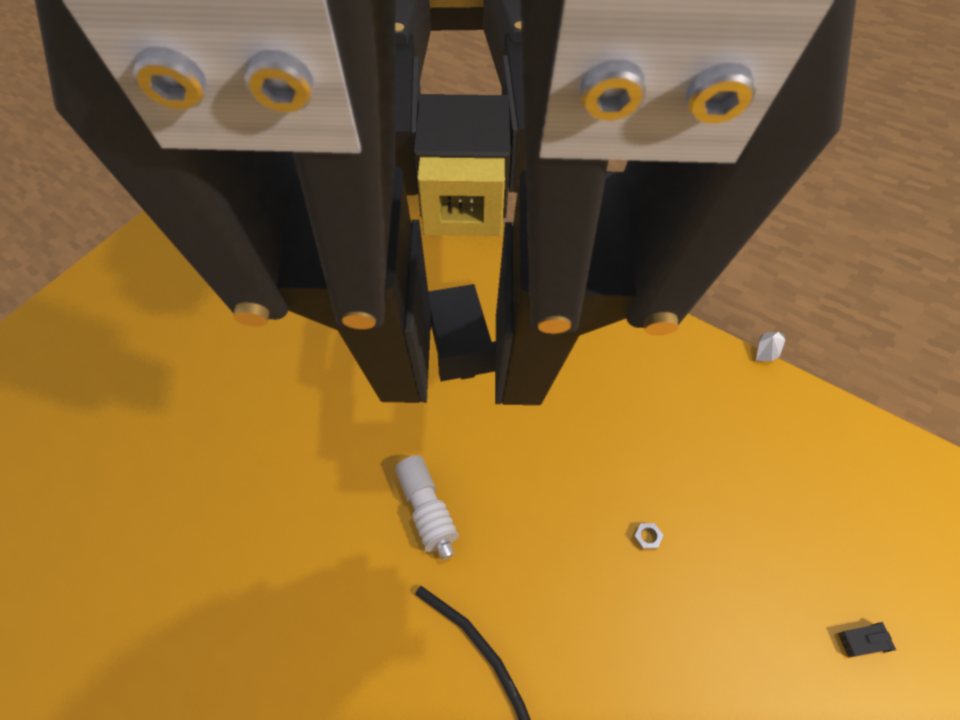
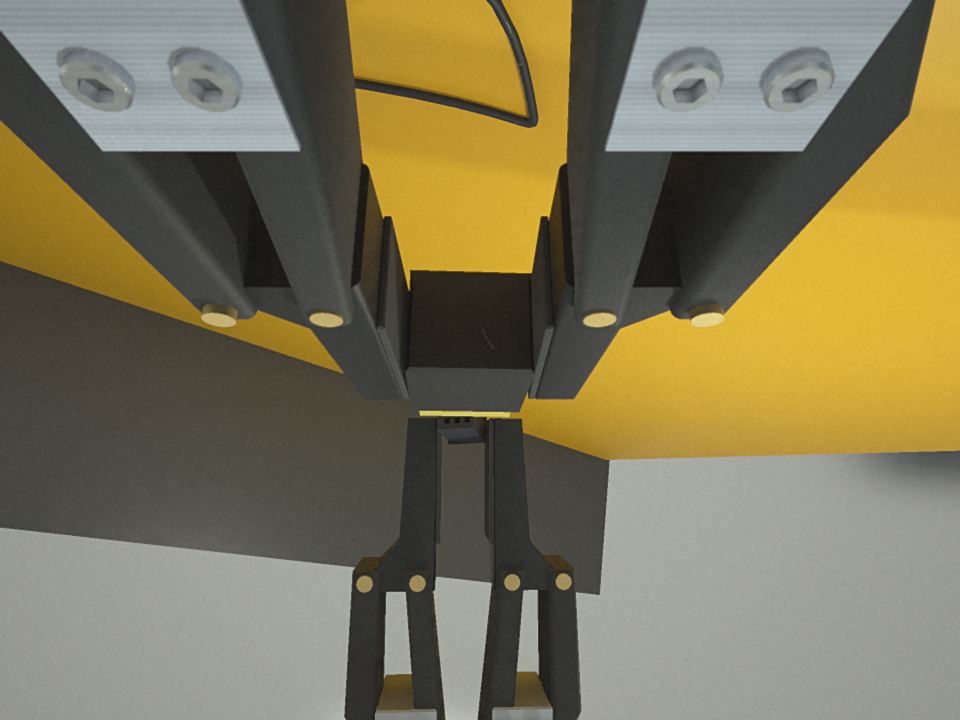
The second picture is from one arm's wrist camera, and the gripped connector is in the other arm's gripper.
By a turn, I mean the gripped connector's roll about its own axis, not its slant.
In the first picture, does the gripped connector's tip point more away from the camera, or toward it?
away
